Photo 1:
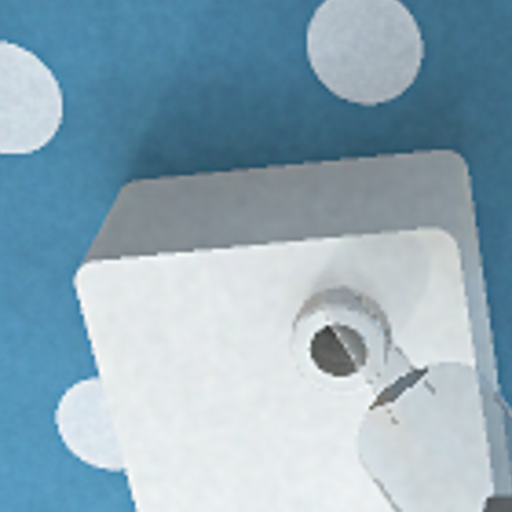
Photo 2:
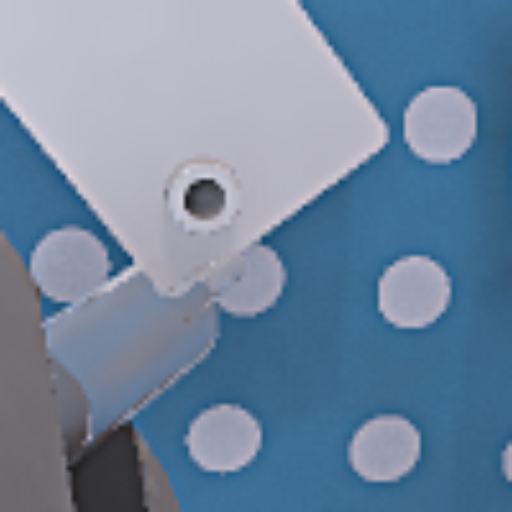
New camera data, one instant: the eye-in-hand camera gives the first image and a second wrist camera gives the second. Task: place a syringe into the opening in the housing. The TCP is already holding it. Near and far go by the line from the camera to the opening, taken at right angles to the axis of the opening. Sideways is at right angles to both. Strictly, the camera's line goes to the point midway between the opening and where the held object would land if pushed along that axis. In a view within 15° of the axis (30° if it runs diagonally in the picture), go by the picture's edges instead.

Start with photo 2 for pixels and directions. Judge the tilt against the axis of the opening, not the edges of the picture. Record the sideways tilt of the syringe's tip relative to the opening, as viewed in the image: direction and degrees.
Right, 30°
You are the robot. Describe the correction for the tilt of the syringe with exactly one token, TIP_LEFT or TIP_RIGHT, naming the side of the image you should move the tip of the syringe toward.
TIP_LEFT
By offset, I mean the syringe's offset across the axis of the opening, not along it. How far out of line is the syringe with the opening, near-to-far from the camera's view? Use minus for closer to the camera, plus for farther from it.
+8.5 mm
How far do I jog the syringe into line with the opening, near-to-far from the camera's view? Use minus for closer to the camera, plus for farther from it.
-8.5 mm
